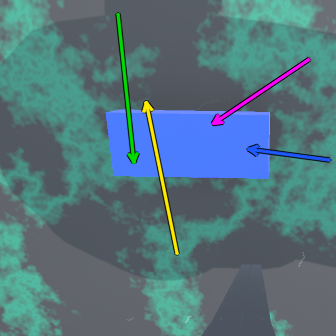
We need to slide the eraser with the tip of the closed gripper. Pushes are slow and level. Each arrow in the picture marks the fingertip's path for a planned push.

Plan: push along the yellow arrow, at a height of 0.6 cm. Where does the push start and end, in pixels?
From (177, 253) to (146, 102)

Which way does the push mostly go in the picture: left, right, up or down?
up

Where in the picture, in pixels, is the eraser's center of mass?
(192, 143)

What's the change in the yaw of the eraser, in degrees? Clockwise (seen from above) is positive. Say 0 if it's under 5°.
47
